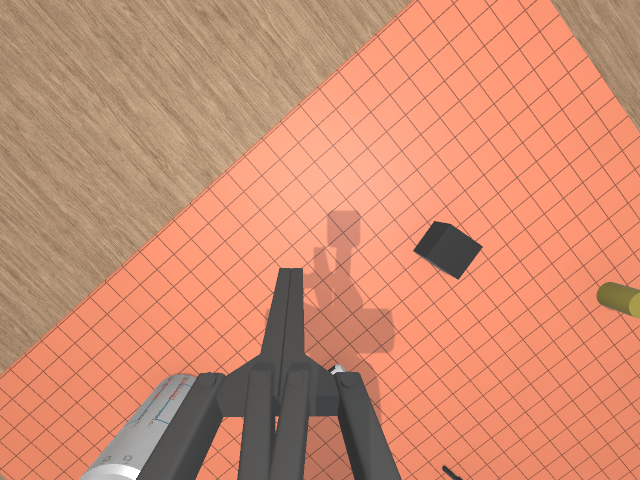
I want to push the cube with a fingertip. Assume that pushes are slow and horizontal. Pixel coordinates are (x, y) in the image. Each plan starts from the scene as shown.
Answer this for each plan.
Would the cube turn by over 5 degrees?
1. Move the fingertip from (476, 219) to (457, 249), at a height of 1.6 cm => Yes
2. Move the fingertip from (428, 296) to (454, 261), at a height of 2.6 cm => Yes
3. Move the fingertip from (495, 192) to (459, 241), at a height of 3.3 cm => No
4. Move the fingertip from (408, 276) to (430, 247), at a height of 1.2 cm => Yes
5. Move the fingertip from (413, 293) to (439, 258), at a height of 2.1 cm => No
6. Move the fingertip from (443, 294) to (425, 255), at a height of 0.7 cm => Yes
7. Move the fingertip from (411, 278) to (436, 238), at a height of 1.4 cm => Yes
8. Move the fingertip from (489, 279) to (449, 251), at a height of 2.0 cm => No
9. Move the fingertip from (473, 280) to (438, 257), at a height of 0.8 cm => Yes
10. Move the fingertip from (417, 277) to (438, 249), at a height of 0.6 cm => No
